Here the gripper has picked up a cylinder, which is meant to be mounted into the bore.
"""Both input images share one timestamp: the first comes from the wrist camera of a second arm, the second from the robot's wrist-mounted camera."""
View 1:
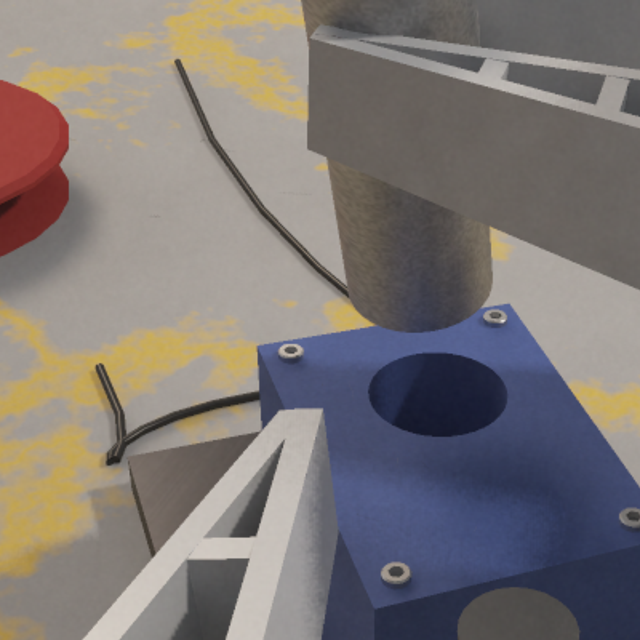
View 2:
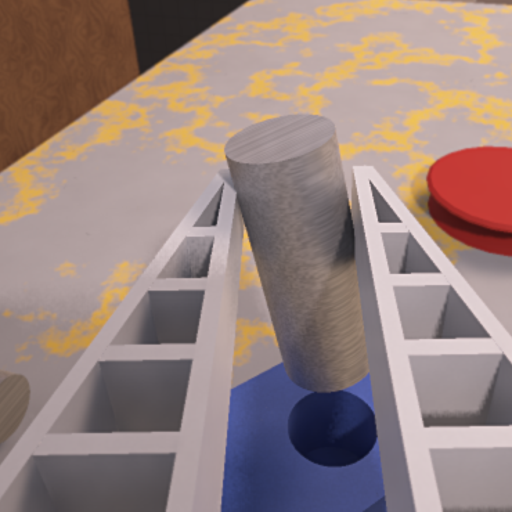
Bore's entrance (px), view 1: (438, 393)
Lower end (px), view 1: (420, 282)
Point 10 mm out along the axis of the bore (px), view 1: (440, 350)
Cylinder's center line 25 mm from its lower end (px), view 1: (408, 171)
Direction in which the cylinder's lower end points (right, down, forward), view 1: [0.02, 0.67, 0.74]
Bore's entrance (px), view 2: (332, 425)
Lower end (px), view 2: (330, 356)
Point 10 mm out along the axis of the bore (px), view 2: (333, 403)
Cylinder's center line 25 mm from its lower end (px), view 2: (313, 285)
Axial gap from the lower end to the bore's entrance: 24.9 mm
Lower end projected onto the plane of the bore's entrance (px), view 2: (329, 414)
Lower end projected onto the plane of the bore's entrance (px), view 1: (416, 391)
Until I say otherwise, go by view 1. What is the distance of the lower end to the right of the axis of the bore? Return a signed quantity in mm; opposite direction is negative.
-4.1
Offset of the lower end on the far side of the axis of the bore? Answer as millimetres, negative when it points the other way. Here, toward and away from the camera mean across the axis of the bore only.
0.1
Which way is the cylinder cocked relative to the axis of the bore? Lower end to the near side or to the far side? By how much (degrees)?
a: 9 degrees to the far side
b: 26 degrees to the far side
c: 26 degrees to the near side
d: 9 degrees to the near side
a
